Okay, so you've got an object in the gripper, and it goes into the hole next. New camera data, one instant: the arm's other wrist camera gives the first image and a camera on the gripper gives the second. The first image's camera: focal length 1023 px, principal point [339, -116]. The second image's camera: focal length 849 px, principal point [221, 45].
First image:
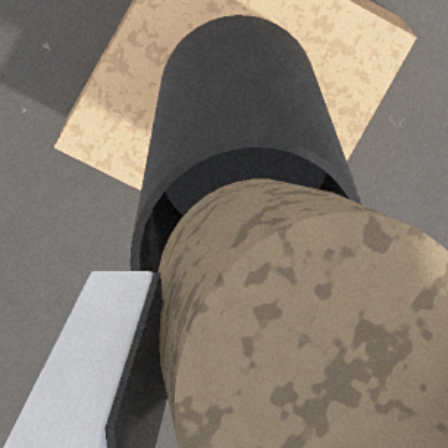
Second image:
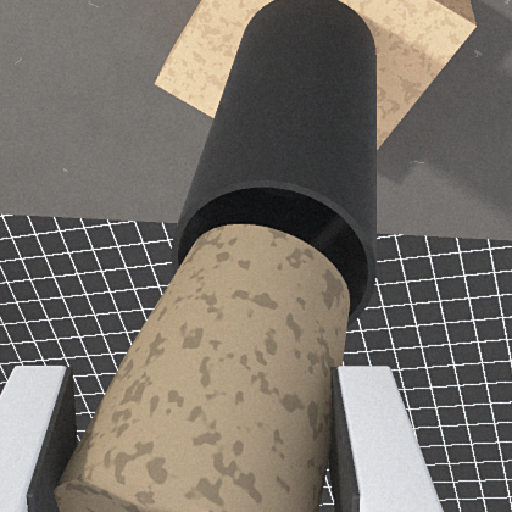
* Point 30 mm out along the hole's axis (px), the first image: [262, 368]
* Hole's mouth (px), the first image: [252, 256]
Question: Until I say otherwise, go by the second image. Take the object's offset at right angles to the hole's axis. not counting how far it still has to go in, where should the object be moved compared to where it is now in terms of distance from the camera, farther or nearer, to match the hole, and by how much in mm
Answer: farther, 1 mm
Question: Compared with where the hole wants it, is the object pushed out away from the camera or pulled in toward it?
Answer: Pulled in
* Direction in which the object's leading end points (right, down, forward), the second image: [0.32, -0.58, 0.75]
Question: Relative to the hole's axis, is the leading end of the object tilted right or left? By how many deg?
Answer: Right, 8°
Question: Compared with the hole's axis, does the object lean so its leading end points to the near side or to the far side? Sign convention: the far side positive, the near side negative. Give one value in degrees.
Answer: -13
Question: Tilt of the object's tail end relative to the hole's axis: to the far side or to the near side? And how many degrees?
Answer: Far side, 13°
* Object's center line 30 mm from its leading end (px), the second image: [208, 451]
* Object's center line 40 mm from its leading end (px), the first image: [331, 372]
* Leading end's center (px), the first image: [254, 278]
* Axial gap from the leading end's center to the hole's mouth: 5 mm
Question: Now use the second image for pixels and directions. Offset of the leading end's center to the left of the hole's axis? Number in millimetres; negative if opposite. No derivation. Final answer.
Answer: 0
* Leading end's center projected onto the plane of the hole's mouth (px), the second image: [270, 263]
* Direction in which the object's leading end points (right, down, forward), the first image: [-0.28, 0.12, 0.95]
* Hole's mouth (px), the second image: [271, 267]
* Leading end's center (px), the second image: [267, 283]
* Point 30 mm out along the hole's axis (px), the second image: [247, 405]
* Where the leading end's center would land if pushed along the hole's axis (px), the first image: [253, 262]
